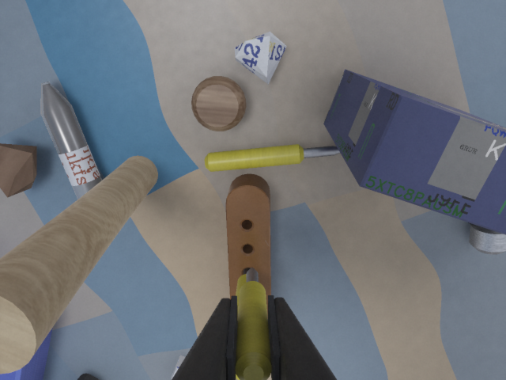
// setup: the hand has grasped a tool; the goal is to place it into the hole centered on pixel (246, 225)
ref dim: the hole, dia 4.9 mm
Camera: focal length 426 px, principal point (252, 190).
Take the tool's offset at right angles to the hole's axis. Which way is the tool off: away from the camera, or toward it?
away
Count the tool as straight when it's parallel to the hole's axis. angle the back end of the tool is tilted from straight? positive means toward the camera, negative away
+8°
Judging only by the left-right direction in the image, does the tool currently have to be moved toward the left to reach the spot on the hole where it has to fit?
Yes
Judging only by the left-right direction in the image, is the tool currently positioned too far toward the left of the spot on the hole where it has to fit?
No
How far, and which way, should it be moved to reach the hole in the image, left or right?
4 mm left
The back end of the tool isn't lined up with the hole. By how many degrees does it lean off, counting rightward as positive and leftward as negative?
+2°
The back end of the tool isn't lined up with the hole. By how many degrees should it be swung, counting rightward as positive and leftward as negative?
-2°
